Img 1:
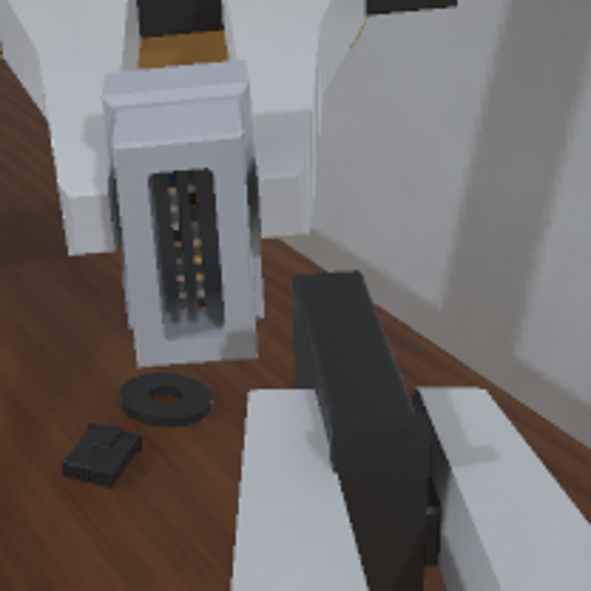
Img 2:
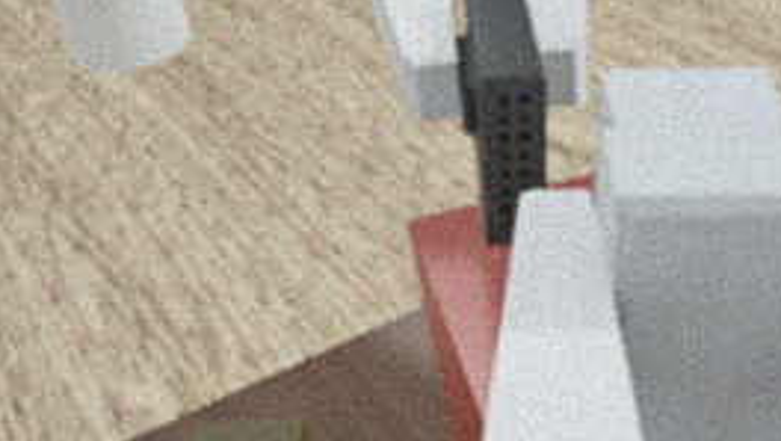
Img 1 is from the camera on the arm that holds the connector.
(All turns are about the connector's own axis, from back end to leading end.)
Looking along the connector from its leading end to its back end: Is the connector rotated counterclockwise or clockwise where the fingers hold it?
Clockwise

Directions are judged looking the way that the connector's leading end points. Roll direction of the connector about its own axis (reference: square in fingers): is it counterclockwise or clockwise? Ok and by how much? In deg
Counterclockwise, 4°

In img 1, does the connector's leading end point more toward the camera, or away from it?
Away

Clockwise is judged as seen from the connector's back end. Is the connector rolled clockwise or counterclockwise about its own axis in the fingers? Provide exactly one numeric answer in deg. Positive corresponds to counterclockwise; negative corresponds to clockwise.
4
